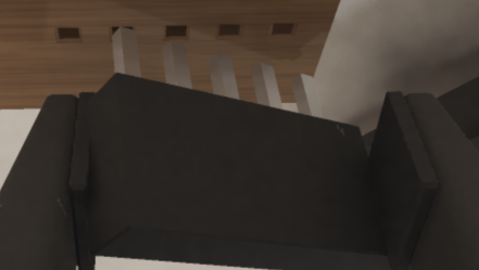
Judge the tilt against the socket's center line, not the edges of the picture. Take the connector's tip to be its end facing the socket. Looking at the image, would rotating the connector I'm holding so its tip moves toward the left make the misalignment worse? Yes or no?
Yes
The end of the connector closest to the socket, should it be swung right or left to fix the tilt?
It should be swung right.
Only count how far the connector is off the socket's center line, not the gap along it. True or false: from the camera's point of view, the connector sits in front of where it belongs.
False
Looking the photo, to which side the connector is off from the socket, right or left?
Right
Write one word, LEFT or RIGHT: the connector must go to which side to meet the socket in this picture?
LEFT
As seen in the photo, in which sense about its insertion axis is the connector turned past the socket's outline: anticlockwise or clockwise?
clockwise
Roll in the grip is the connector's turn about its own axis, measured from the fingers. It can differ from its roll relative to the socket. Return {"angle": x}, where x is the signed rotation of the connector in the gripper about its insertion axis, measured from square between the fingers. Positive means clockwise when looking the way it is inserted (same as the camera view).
{"angle": 31}
